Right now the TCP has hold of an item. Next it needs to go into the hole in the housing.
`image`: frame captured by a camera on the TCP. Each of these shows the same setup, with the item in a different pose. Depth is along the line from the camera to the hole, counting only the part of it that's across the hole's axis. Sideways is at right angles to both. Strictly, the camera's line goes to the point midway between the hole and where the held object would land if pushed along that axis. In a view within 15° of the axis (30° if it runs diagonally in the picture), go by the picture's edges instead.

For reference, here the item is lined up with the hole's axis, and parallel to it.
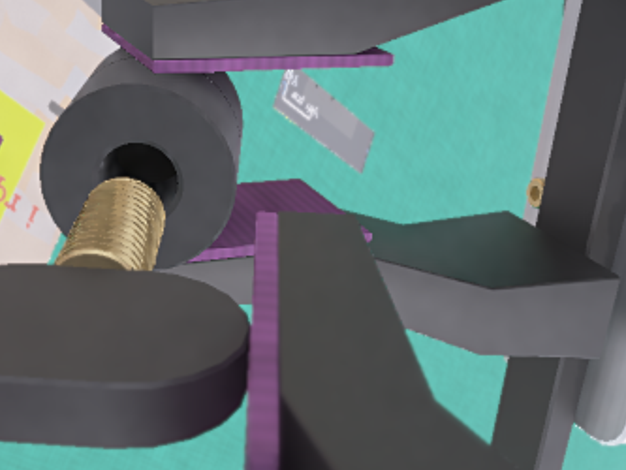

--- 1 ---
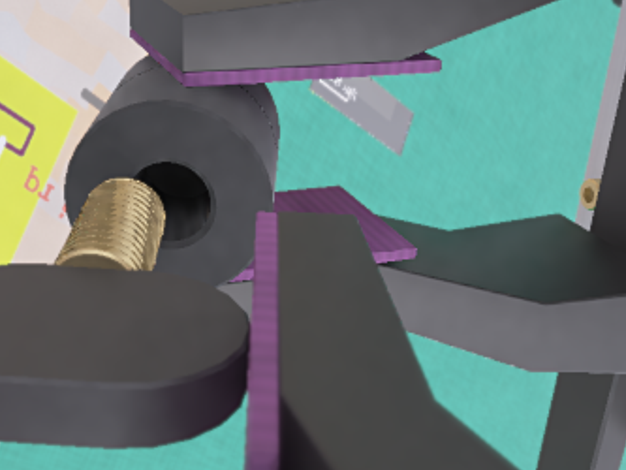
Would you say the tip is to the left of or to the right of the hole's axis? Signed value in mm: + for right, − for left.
-3.4

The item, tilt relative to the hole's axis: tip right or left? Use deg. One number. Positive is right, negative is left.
-1
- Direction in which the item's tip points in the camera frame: [0.03, -0.44, 0.90]

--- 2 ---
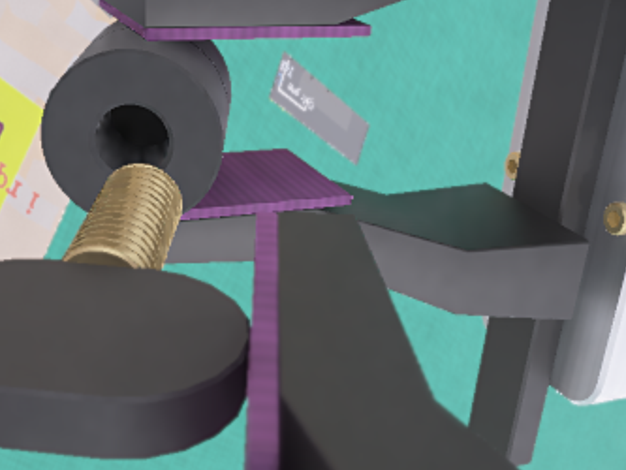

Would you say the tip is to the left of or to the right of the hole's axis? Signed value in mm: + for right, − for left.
3.3

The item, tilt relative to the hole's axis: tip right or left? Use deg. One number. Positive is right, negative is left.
2
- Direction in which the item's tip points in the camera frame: [0.09, -0.49, 0.86]

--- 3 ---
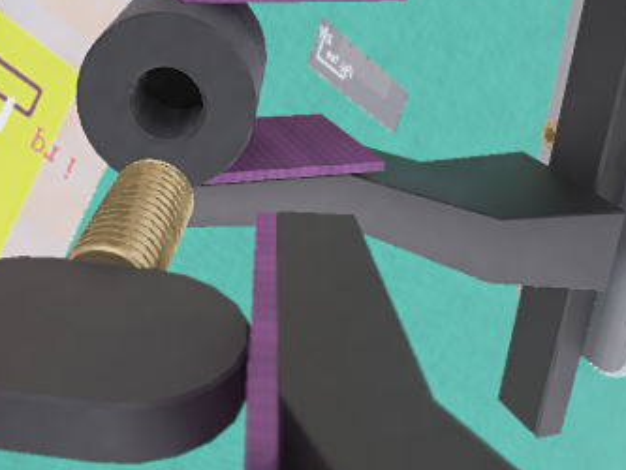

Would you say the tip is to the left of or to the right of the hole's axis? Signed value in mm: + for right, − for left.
2.8

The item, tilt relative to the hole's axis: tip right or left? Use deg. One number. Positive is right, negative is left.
2
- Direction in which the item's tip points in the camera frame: [0.14, -0.51, 0.85]

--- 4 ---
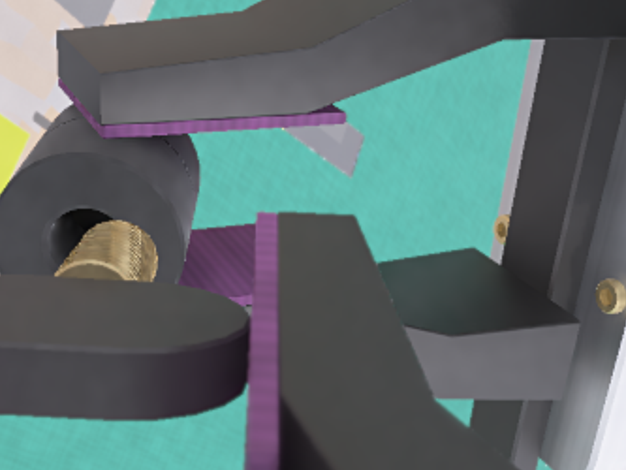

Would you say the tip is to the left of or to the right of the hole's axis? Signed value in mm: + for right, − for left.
3.3
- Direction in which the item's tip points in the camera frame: [-0.01, -0.26, 0.97]

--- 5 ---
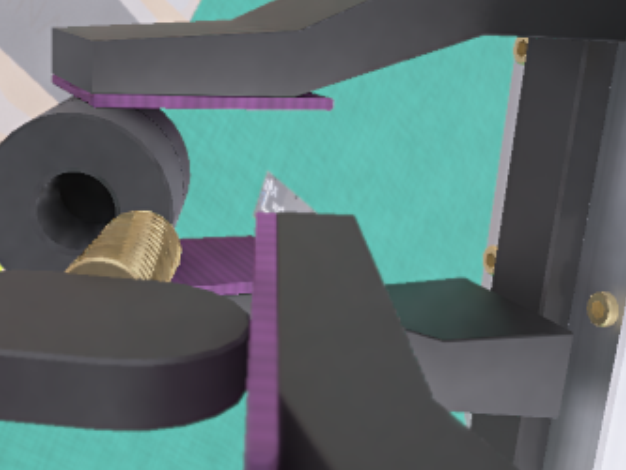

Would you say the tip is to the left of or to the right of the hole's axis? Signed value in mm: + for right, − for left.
8.1

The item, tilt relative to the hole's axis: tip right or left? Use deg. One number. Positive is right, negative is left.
4
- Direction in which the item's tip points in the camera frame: [0.08, -0.30, 0.95]

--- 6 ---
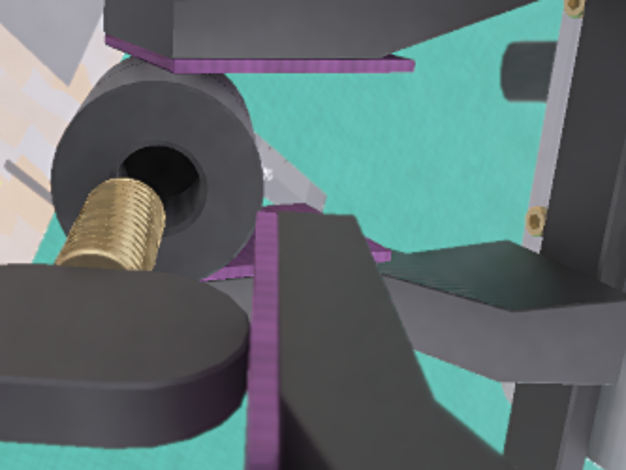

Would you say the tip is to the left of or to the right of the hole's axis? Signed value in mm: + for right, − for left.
-2.5

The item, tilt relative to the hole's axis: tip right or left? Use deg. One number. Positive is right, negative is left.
3
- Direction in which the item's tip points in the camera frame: [0.03, -0.44, 0.90]

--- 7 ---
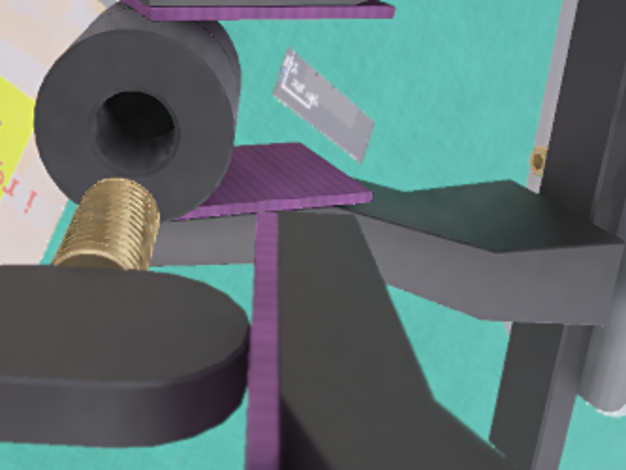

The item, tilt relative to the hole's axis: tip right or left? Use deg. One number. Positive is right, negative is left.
-1
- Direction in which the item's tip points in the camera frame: [0.01, -0.44, 0.90]
